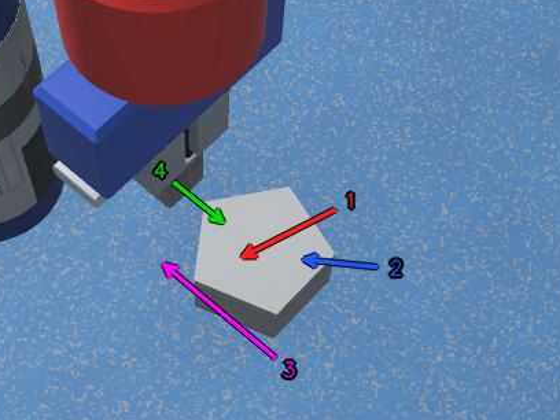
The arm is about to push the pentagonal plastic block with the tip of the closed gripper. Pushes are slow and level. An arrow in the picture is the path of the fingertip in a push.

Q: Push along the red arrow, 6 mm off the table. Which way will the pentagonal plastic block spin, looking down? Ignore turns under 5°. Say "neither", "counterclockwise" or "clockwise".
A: counterclockwise
